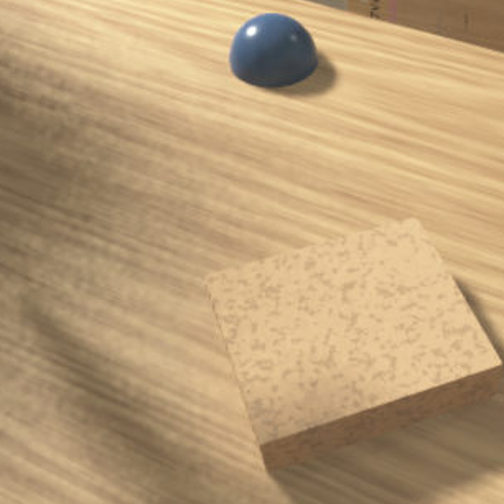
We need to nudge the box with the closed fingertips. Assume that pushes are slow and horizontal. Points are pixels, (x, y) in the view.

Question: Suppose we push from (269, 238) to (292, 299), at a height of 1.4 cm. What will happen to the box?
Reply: It slides, and turns counterclockwise by about 10° (seen from above).

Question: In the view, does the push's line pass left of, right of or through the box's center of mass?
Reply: Left of it

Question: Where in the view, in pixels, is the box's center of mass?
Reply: (347, 334)

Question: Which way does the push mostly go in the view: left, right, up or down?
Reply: down
